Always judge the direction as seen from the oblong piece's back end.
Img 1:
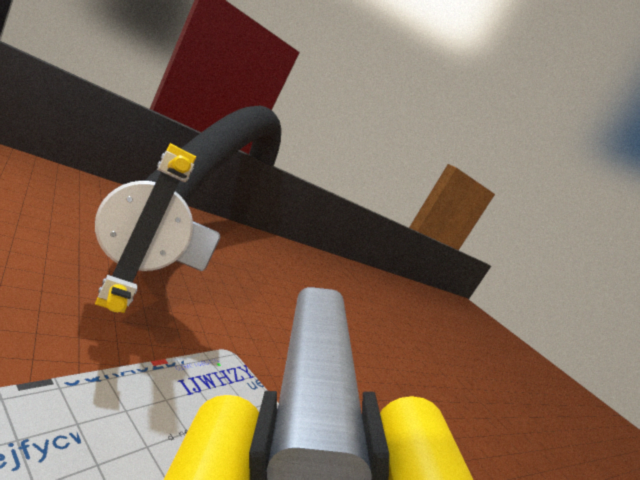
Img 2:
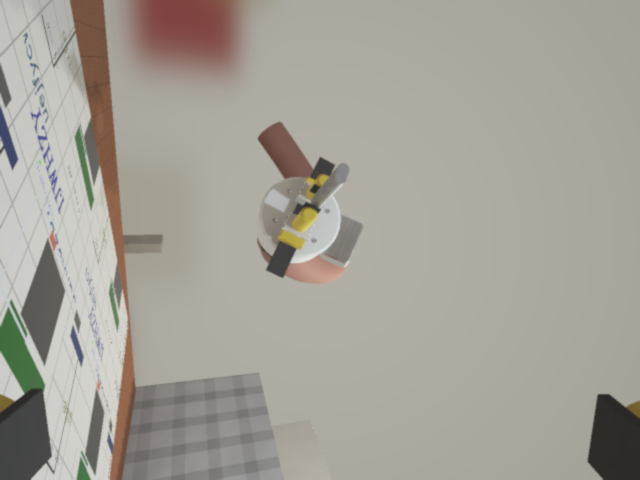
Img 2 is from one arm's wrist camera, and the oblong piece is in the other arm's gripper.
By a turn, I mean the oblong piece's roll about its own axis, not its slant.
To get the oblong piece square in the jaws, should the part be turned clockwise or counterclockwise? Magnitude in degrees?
counterclockwise, 6 degrees
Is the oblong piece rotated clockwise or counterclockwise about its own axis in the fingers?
clockwise
